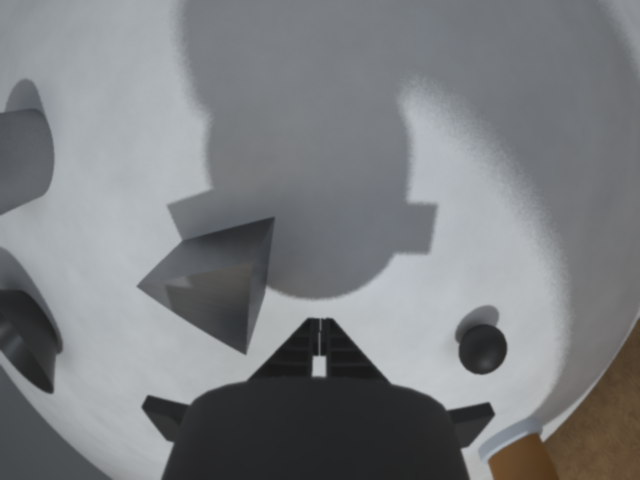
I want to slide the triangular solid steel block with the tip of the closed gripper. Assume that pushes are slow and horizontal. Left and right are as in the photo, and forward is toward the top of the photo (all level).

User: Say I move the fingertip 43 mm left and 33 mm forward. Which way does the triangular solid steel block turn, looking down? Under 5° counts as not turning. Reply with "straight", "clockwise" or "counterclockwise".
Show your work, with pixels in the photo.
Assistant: The push goes from (320, 324) to (210, 255).
In the photo, it goes mostly left.
The center of mass is at (225, 275). Projected to the push's height, it's at (221, 280).
The push's line passes above the center of mass.
Pushing left, above the center of mass, turns it counterclockwise.
Answer: counterclockwise

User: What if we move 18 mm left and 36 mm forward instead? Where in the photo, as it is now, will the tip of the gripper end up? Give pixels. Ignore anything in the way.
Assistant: (273, 248)

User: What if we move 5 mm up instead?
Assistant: (319, 332)
